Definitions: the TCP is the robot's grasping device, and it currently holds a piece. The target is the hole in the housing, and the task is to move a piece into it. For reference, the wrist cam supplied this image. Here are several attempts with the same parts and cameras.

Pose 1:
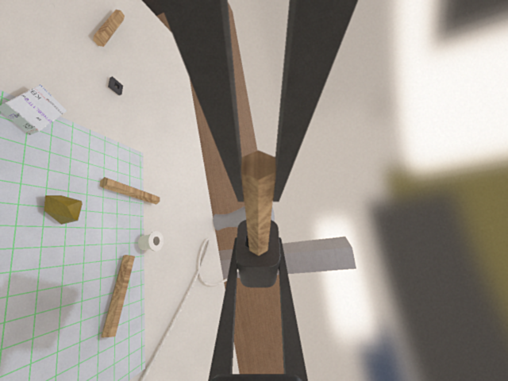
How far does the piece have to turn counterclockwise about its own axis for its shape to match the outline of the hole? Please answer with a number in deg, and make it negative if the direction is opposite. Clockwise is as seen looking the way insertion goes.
0

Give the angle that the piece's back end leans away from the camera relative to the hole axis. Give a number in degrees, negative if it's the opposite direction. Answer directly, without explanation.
-7

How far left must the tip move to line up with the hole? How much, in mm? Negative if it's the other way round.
3

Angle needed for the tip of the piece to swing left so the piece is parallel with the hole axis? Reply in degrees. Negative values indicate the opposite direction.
0

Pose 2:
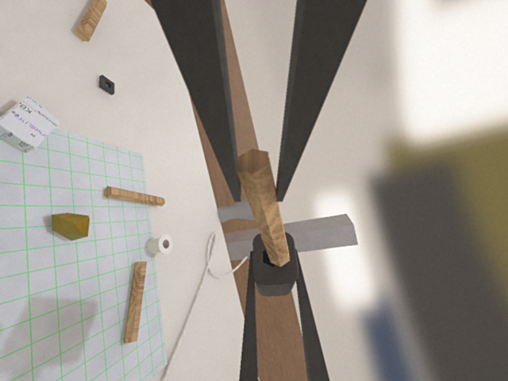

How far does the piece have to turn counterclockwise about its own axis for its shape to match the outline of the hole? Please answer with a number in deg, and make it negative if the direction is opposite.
0

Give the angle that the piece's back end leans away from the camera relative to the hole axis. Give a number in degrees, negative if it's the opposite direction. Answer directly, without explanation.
5

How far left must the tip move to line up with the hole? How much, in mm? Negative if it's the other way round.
6

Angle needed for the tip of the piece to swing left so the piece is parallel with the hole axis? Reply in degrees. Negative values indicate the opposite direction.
10

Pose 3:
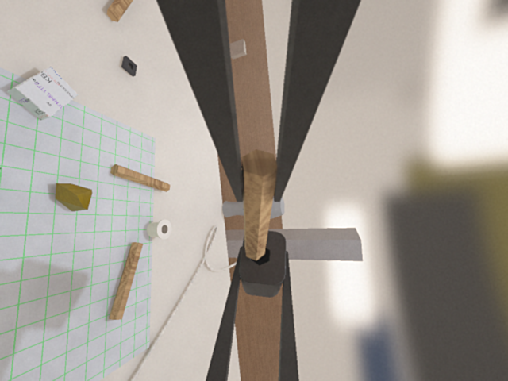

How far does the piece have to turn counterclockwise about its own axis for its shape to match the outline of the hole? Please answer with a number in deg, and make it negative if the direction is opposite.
-16

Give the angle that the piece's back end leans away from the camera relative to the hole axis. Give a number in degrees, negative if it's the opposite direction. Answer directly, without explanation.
1

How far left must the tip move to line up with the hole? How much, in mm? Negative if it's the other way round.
-4

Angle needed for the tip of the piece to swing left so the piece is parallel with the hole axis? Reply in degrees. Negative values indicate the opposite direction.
-2

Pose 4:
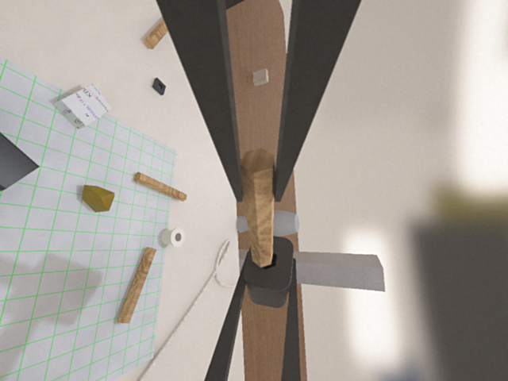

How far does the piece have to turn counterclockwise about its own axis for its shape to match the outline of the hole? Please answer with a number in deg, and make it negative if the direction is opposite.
1

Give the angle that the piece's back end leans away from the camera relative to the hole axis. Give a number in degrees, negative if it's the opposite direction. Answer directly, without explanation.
0

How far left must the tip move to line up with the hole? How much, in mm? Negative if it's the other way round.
-3

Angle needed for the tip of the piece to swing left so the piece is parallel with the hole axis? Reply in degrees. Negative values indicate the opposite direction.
0

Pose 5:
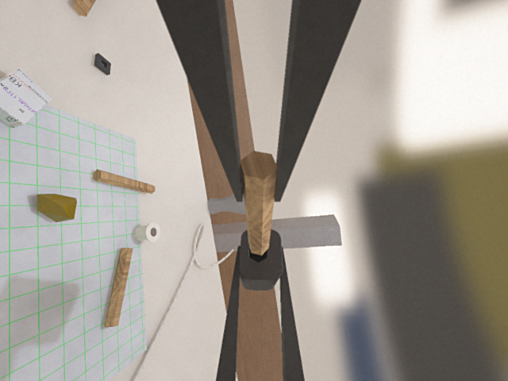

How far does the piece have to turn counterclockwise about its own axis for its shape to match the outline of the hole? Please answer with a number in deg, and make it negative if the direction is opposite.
-16

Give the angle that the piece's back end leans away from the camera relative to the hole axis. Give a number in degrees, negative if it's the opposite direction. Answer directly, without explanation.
0

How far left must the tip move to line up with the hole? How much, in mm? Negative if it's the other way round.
0

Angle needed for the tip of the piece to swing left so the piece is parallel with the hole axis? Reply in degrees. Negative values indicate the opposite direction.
3

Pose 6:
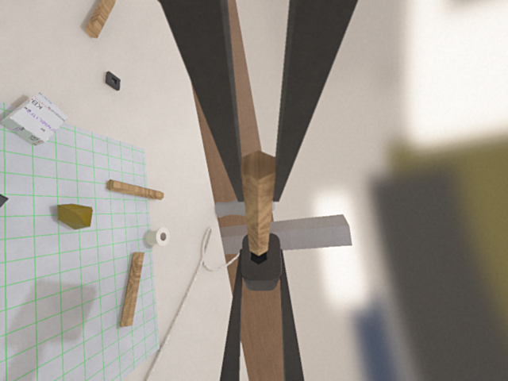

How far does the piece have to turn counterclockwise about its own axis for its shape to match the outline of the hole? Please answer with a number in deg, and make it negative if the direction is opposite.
0

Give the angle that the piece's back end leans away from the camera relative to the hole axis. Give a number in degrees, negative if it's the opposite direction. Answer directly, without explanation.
0

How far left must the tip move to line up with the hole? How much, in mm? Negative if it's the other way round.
0

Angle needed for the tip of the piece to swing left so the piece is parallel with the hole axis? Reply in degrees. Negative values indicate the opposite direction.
0

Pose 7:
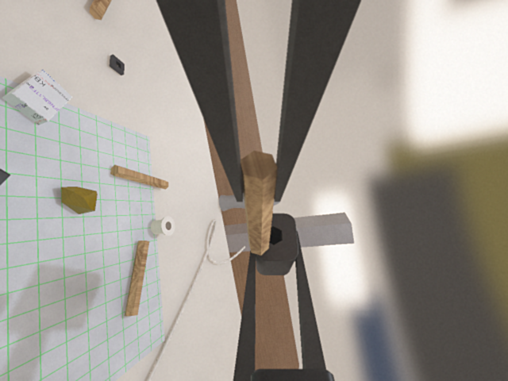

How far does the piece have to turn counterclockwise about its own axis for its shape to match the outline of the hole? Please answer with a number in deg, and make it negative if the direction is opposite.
-14

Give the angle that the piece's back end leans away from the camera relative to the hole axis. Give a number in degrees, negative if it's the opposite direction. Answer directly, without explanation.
0

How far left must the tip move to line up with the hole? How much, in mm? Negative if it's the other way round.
-10

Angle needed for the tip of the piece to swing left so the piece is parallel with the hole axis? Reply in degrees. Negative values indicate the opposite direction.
0

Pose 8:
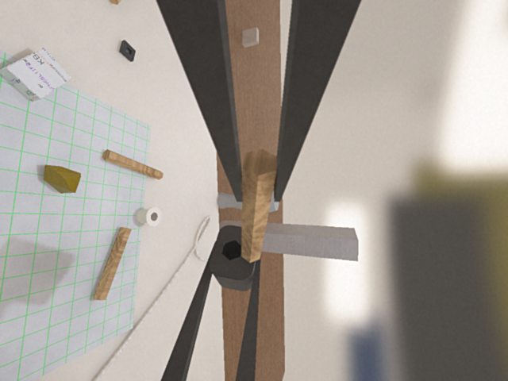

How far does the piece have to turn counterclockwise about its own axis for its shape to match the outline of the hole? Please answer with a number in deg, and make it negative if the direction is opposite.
-3

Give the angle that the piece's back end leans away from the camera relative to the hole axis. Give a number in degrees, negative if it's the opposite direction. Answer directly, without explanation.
5

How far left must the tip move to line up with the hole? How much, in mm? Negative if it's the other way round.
13

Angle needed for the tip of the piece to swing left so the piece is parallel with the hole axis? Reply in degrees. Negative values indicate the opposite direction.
-3
